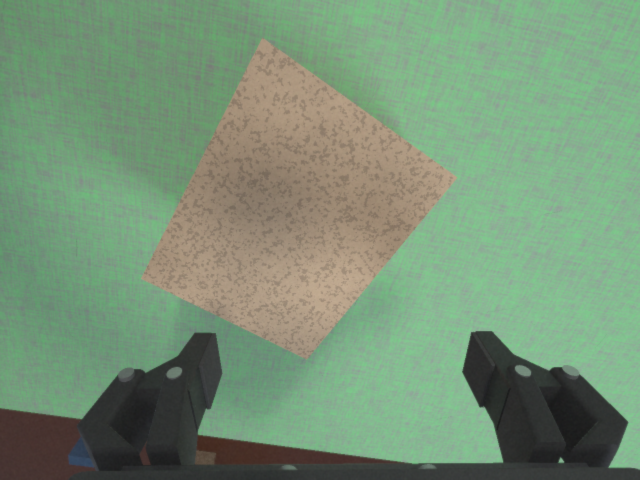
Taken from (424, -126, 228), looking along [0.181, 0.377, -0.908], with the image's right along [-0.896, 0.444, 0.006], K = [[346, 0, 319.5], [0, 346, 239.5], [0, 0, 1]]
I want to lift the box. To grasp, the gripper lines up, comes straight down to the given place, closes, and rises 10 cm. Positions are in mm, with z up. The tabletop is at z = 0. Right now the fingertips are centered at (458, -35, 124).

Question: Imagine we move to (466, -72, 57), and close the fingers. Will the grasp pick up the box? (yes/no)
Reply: no
